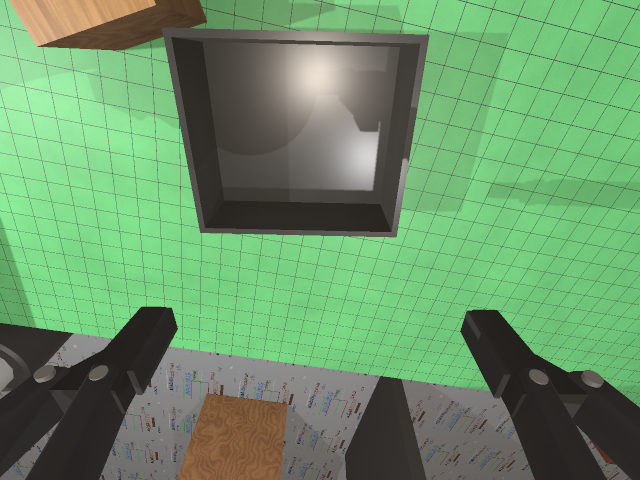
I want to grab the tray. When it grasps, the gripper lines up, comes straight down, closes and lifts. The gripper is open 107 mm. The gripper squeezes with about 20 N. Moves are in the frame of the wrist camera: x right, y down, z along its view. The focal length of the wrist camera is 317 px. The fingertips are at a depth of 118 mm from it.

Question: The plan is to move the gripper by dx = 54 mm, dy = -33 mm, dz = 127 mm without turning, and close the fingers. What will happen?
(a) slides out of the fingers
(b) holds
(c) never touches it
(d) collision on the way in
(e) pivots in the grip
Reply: c

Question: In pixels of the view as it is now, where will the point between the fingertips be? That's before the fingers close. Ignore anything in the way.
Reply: (389, 234)

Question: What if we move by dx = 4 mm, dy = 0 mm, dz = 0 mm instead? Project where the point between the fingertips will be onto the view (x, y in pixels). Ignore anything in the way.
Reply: (329, 319)

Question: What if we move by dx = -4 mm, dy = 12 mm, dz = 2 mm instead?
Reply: (309, 350)

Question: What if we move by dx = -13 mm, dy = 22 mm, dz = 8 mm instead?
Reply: (285, 368)

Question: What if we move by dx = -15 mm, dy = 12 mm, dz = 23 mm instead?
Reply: (285, 333)
